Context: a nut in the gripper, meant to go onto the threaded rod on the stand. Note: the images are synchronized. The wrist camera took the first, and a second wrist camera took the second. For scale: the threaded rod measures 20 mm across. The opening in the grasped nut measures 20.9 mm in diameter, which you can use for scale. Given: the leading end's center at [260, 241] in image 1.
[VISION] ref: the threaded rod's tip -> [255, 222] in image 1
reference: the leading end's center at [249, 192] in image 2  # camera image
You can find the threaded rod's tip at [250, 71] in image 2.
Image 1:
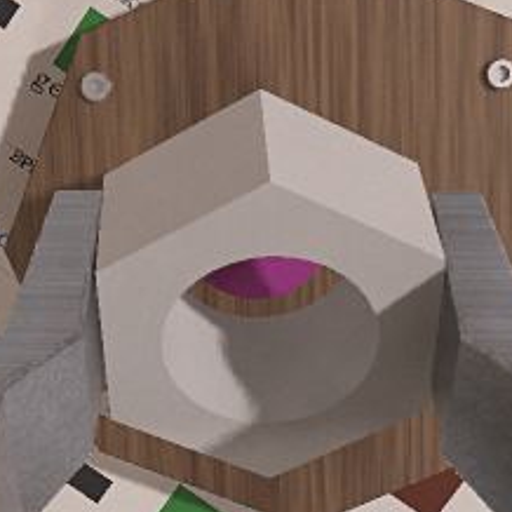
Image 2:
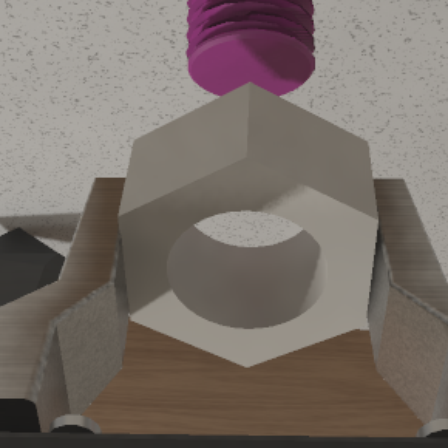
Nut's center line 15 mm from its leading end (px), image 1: [268, 330]
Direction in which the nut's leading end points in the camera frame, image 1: [-0.01, -0.61, 0.79]
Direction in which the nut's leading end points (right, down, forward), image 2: [0.07, -0.66, 0.75]
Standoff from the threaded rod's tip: 19.9 mm
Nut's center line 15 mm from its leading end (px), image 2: [247, 263]
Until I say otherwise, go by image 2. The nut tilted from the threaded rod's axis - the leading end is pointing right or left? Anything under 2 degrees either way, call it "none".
none
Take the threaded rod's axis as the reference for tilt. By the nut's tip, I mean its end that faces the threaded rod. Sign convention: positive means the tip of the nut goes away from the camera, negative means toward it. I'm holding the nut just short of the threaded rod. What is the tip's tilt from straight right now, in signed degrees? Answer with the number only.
29.3
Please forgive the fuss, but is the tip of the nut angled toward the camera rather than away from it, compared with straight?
No
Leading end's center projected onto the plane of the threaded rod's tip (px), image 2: [249, 71]
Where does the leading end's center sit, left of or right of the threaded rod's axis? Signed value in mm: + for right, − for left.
-0.2
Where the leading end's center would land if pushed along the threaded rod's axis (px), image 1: [257, 223]
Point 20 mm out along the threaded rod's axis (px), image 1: [258, 240]
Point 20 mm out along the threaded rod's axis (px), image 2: [251, 193]
